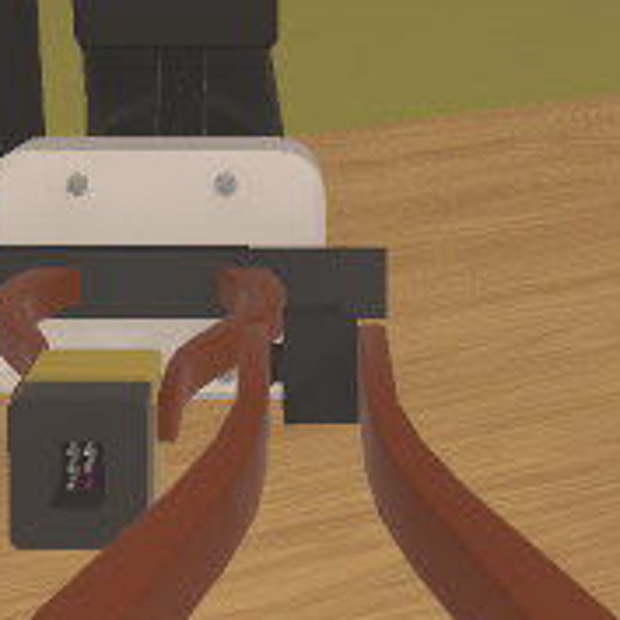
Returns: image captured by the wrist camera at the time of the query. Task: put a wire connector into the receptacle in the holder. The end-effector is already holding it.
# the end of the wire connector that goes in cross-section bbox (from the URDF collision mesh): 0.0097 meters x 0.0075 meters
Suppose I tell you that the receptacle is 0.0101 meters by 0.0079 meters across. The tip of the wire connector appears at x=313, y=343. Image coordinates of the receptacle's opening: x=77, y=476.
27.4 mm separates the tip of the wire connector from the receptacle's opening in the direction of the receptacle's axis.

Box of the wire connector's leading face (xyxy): [281, 302, 344, 384]
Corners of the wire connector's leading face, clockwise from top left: x=281, y=304, x=342, y=302, x=344, y=383, x=283, y=384
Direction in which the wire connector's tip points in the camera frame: [-0.02, 0.08, 1.00]
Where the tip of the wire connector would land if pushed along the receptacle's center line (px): x=308, y=287
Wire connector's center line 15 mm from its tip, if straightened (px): x=316, y=384

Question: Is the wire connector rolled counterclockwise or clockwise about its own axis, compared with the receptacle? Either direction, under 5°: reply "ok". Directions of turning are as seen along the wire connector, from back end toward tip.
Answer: ok

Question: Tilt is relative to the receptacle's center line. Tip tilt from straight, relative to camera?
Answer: 9° away from the camera.

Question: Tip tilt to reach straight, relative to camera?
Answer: 9° toward the camera.

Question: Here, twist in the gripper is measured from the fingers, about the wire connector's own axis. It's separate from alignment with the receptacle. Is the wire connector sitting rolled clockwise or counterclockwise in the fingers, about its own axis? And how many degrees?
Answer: 1° counterclockwise

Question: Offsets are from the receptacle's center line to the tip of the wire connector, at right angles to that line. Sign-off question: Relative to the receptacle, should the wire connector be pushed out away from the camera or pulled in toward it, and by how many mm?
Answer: Out away from the camera, 35 mm

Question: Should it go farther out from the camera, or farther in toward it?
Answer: Farther out from the camera, 35 mm.
